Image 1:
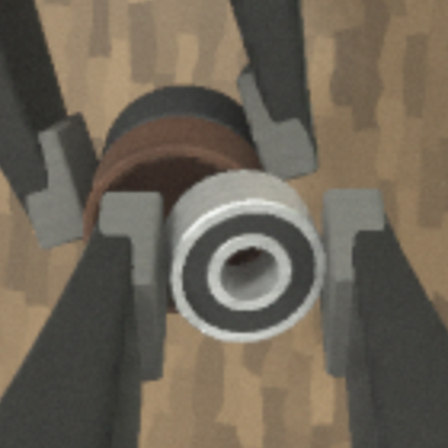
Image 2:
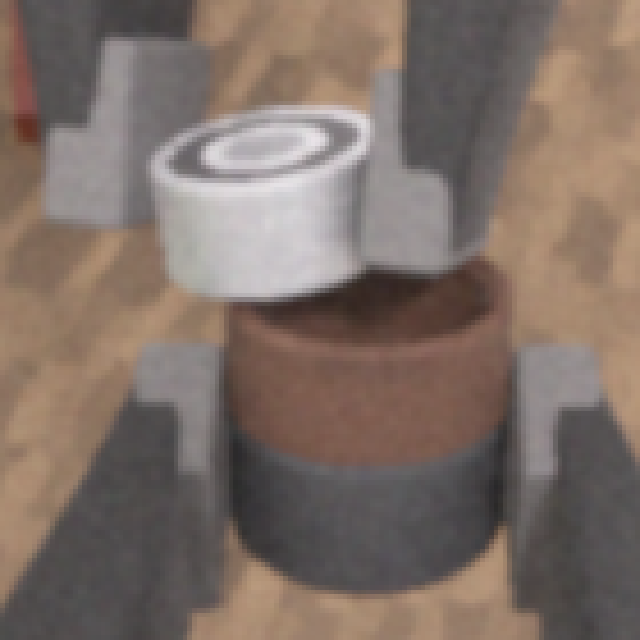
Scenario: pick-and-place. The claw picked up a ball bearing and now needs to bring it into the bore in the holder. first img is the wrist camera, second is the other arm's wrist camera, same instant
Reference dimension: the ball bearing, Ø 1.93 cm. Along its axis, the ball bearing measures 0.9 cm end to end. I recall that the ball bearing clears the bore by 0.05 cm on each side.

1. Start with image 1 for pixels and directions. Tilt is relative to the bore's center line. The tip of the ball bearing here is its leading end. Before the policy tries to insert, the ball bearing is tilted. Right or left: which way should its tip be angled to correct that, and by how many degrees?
Right, 8 degrees

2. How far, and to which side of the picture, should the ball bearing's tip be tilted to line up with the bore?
8° to the right

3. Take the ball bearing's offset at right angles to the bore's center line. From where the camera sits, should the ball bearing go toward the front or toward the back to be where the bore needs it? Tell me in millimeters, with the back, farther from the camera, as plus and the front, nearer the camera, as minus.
+1 mm

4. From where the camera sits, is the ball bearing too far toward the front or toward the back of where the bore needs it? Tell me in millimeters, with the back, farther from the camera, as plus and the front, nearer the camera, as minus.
-1 mm

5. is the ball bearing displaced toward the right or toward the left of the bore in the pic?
toward the right

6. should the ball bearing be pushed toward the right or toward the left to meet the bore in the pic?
toward the left
